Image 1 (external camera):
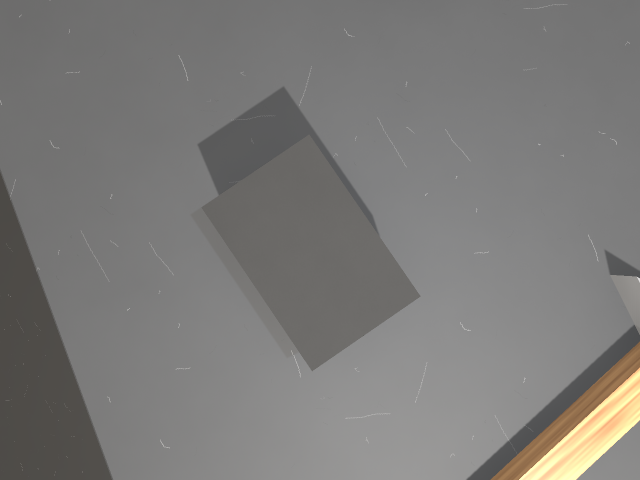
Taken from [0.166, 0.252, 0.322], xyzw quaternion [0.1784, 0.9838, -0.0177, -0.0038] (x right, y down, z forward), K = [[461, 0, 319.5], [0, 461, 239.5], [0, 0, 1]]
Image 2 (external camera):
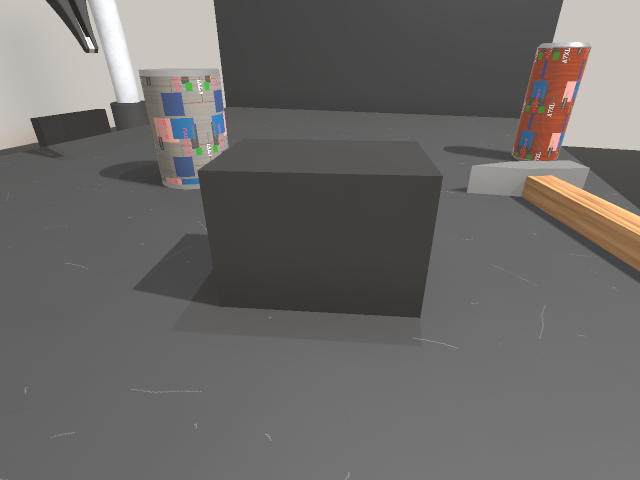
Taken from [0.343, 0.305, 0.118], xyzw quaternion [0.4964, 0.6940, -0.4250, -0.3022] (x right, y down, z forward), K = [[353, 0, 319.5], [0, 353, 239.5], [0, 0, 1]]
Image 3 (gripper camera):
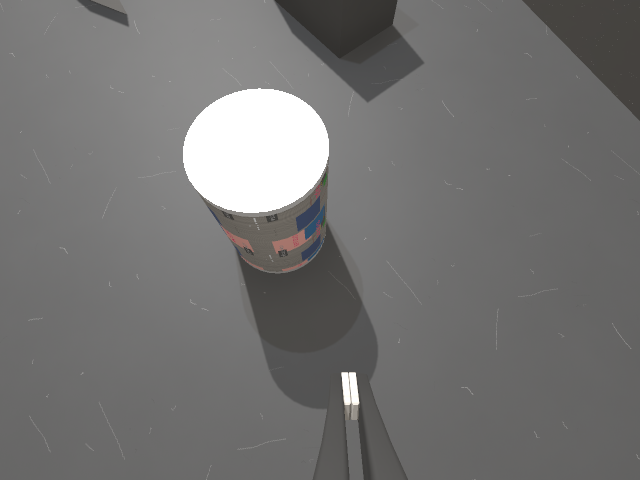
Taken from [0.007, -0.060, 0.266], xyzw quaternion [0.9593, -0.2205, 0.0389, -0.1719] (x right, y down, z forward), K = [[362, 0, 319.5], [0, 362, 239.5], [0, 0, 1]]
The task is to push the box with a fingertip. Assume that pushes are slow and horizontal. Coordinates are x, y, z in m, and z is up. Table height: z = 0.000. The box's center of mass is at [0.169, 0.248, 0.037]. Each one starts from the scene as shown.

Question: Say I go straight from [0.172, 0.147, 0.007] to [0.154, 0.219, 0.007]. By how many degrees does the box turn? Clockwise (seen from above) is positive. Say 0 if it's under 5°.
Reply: 13

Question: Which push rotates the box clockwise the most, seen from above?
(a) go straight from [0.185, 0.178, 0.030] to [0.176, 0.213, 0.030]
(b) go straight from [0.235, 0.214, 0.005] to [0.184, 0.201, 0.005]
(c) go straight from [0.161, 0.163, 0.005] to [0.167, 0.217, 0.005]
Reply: (b)

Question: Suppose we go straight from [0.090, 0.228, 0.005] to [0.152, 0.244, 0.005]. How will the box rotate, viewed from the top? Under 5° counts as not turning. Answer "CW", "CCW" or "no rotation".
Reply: no rotation

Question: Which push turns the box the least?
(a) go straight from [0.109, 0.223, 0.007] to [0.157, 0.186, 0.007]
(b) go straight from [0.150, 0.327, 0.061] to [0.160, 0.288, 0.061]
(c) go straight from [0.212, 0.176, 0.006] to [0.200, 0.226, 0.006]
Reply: (b)
